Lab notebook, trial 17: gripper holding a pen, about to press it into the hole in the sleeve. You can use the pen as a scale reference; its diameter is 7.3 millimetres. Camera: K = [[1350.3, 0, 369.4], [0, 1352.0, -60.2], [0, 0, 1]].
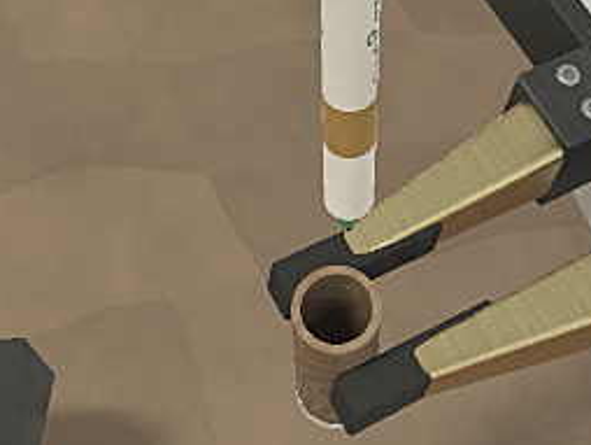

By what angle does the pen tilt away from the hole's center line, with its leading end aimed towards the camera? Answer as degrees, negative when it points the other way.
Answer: 6.6
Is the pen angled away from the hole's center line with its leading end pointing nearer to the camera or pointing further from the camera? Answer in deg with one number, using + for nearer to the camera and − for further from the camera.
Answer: 6.6
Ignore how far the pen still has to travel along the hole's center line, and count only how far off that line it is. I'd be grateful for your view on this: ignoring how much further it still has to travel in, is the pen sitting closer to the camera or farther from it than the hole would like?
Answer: farther
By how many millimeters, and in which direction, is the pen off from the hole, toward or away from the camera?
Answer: 7.8 mm away from the camera
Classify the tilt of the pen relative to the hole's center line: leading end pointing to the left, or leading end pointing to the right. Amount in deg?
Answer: Right, 0.4°
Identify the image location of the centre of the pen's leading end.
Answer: (348, 229)
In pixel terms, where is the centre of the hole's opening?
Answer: (336, 308)
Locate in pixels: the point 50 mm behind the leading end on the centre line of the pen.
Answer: (350, 25)
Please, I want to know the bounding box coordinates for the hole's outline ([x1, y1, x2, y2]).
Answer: [300, 274, 372, 344]
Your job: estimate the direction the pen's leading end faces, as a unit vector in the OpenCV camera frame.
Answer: [-0.02, 0.67, 0.74]
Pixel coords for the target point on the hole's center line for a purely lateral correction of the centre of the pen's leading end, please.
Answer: (336, 278)
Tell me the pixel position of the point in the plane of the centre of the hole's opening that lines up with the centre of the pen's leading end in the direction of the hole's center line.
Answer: (347, 261)
